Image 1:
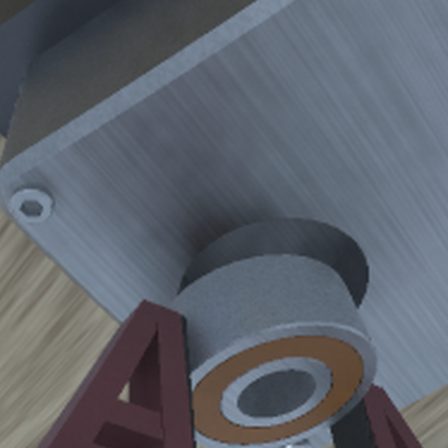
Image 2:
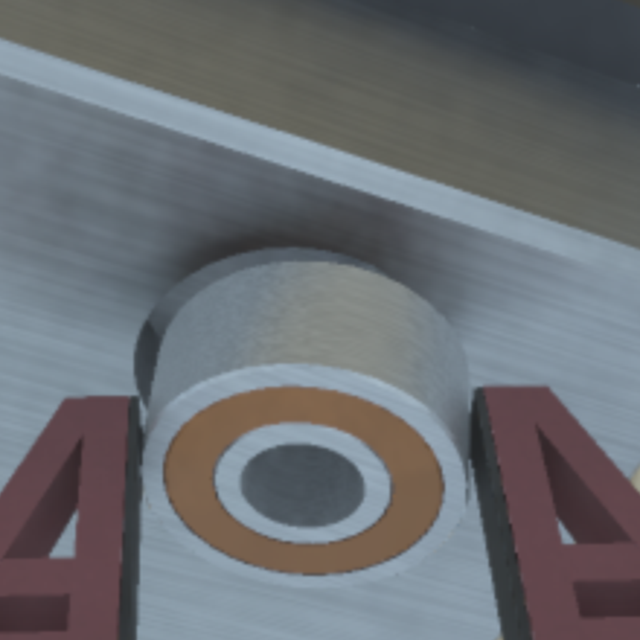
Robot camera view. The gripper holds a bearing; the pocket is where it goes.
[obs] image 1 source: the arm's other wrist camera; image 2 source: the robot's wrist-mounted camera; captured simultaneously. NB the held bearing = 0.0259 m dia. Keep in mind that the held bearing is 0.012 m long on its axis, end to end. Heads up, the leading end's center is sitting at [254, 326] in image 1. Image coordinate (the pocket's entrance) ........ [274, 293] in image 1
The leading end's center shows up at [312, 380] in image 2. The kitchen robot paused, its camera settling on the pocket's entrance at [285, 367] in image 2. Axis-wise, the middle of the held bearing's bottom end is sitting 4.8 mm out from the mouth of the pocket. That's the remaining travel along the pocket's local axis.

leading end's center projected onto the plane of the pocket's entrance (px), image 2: [309, 342]
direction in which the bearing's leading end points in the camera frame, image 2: [0.10, -0.70, 0.70]
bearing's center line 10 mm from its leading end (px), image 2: [304, 469]
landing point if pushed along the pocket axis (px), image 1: [250, 301]
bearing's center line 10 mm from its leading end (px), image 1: [273, 383]

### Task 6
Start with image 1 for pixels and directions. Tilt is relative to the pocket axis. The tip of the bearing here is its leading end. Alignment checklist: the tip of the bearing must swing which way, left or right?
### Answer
right

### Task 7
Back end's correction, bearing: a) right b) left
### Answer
b
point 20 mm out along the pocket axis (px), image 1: [299, 406]
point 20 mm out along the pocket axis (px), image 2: [295, 542]

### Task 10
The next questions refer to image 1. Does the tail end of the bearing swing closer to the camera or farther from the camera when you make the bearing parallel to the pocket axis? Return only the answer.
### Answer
closer
